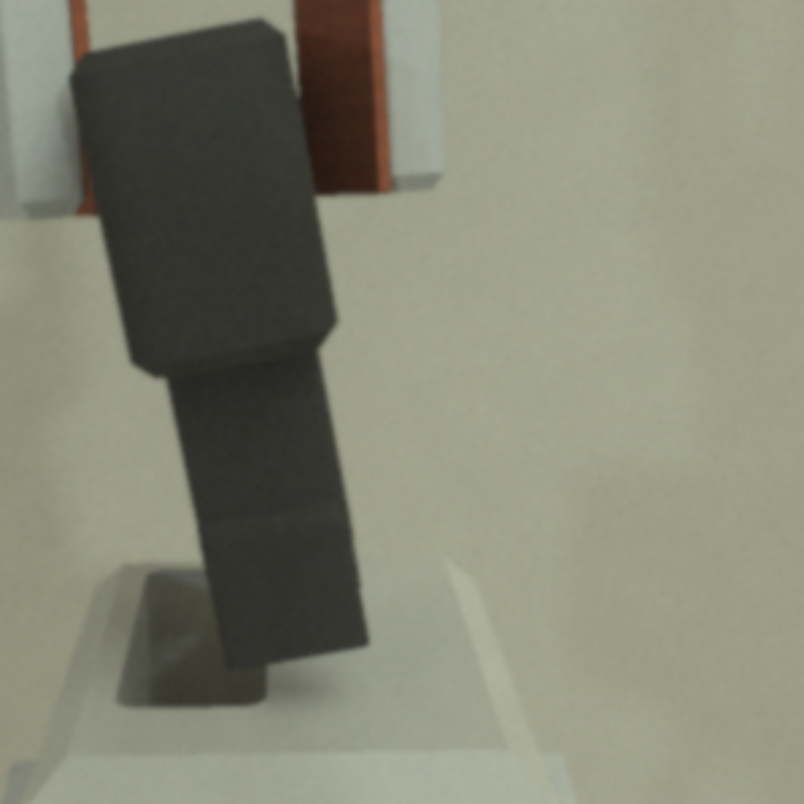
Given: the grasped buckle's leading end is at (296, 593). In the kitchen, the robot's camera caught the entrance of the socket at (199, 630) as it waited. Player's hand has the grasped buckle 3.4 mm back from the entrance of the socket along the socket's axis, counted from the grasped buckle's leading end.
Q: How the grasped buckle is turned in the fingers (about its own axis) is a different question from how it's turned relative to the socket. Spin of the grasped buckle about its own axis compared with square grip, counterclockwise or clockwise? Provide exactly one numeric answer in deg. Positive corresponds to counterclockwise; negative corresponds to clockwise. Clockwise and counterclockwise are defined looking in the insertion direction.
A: -26

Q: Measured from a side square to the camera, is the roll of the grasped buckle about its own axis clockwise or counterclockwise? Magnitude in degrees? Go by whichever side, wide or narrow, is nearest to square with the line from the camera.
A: clockwise, 3 degrees

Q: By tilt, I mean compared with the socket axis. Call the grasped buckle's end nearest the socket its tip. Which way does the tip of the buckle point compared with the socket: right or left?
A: Right

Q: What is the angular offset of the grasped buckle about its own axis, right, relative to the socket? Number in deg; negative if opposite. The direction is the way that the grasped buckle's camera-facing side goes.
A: 0

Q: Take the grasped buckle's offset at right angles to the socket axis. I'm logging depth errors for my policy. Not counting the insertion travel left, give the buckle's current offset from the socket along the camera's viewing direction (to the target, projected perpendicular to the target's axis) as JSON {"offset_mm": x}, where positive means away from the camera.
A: {"offset_mm": -3.5}

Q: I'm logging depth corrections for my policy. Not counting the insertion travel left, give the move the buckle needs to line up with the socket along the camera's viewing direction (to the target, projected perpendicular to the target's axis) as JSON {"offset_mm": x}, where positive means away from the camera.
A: {"offset_mm": 3.5}

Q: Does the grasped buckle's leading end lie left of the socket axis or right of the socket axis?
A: right
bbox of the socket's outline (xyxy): [112, 567, 268, 709]
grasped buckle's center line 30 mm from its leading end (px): (198, 98)
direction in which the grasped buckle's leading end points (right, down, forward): [0.19, 0.95, 0.26]
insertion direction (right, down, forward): [0.02, 0.96, 0.26]
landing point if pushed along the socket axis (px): (297, 646)
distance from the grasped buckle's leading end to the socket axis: 7.0 mm
